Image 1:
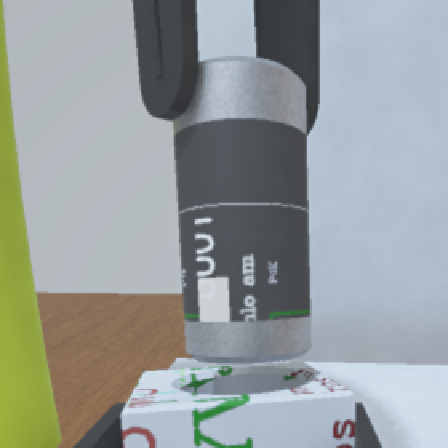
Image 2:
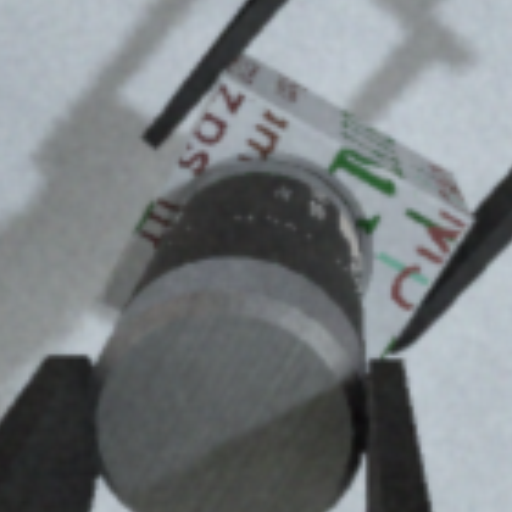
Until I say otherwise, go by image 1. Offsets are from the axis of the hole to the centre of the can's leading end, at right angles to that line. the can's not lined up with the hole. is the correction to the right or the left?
to the left
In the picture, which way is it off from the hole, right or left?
right
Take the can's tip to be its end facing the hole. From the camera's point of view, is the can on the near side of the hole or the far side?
The near side.
